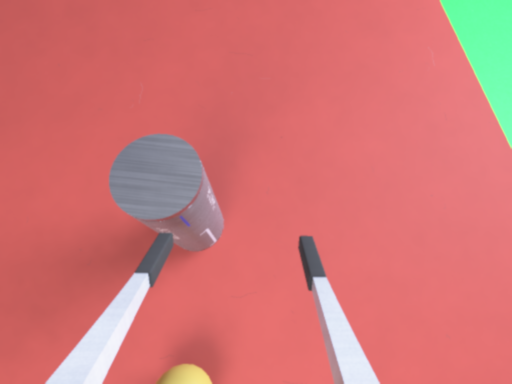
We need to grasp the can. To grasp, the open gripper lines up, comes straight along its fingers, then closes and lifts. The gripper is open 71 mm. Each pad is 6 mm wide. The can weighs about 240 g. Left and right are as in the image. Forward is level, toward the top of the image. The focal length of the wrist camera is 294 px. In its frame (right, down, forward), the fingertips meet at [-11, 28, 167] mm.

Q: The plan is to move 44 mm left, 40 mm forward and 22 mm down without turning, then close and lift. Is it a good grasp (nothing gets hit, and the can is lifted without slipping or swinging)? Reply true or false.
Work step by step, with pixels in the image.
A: Open fingertips: [122, 185] and [227, 187]
Their height above the table: 102 mm
Way in: clear.
The fingers overlap it by 44 mm from their tips.
Width at the pads: 52 mm
Once gripped, the pads press on it head-on.
Weight: about 240 g
Center of mass: [182, 206]
The pads can hold that.
Answer: true

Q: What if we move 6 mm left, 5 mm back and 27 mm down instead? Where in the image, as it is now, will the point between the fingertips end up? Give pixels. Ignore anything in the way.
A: [228, 254]

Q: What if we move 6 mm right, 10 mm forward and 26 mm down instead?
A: [247, 232]

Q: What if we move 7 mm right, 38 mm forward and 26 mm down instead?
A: [249, 192]
